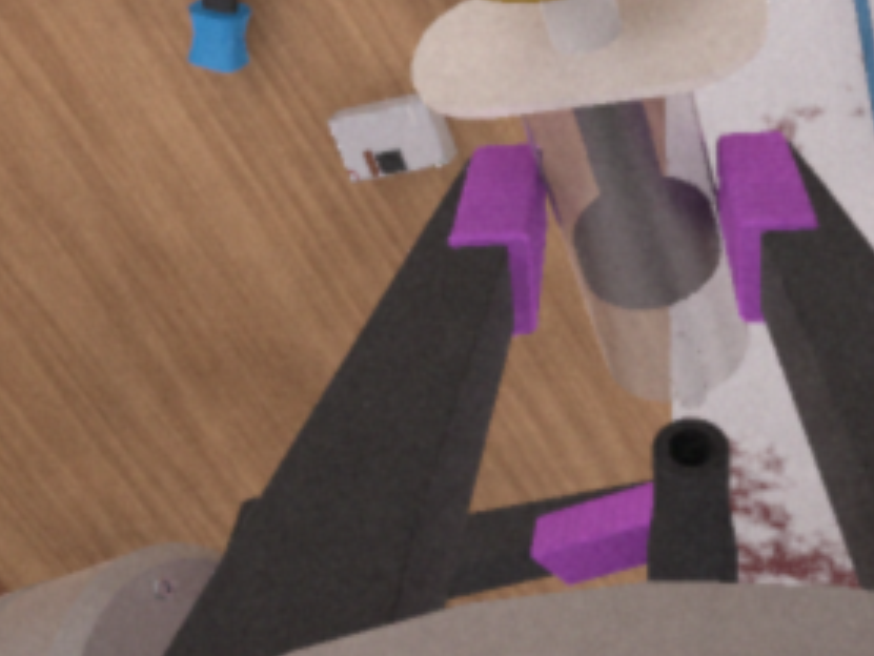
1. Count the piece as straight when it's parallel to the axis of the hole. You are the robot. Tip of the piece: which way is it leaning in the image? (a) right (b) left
a
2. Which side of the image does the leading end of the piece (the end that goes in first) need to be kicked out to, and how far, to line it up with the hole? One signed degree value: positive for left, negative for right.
10.0°
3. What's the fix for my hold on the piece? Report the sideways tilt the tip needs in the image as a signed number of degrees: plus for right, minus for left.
-10.0°
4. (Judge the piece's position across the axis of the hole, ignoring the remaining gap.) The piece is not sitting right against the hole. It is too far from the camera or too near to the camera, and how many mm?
Too far from the camera, by 2 mm.
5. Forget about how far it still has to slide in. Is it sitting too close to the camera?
No
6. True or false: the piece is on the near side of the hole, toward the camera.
False
